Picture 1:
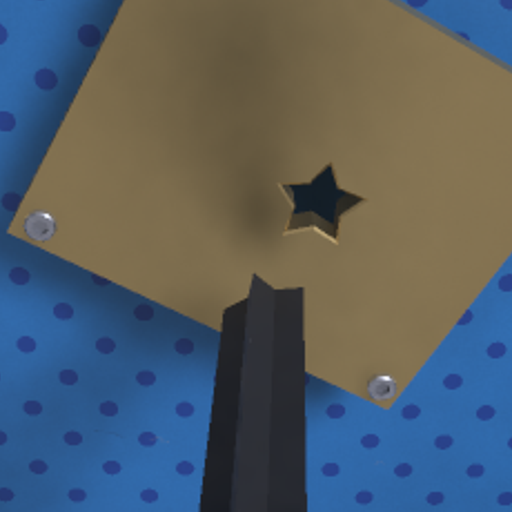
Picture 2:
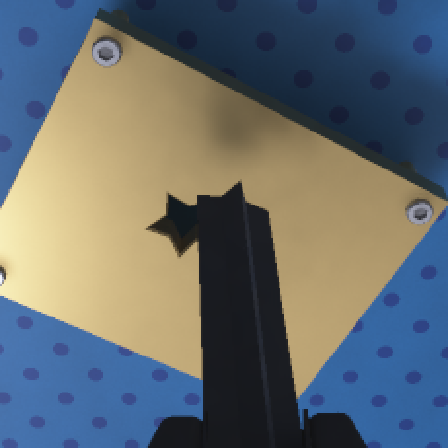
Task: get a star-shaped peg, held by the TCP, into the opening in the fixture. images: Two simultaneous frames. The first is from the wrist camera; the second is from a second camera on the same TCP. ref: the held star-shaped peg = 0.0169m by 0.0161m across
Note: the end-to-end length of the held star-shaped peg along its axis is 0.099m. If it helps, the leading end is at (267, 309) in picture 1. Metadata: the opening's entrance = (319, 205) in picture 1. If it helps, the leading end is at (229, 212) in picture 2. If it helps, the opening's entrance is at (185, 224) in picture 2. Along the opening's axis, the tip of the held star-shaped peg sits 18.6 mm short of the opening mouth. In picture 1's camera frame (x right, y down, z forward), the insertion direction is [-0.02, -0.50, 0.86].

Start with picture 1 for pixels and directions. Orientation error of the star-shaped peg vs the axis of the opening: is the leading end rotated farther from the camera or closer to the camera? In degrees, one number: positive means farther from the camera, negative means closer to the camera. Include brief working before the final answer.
If it were straight, the star-shaped peg would be seen about 32° from end-on
It's seen about 29° from end-on
Its tail end leans 32 - 29 = 3° closer to the camera, so its leading end points farther from the camera
Answer: +3
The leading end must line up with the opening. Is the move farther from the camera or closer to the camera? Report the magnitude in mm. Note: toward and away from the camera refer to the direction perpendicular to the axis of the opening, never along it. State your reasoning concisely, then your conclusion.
Picture 1: leading end at (267, 309), opening at (319, 205)
Picture 2: leading end at (229, 212), opening at (185, 224)
Let g be the gap along the axis, d the offset away from picture 1's camera, and s the offset to the right in picture 1
s ≈ -13.0 mm
In picture 1 it looks 18.9 mm out along the axis: 0.44 g + 0.89 d + 0.06 s = 18.9
In picture 2 it looks -3.6 mm out along the axis: 0.52 g - 0.83 d + 0.21 s = -3.6
Solving: g = 18.8 mm, d = 12.8 mm
Answer: Closer, 12.8 mm
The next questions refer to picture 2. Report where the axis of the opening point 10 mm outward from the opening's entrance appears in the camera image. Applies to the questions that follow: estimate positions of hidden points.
(183, 245)
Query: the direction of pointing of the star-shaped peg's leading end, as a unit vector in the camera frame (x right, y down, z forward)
[-0.07, -0.54, 0.84]
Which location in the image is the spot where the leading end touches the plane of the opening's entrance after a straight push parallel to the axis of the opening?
(229, 174)
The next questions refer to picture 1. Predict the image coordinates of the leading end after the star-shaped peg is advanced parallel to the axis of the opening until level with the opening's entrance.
(264, 264)
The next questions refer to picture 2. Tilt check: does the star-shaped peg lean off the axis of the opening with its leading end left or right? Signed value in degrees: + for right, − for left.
-3
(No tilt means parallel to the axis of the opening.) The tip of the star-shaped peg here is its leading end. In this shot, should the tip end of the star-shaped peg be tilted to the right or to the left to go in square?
It should be tilted to the right.
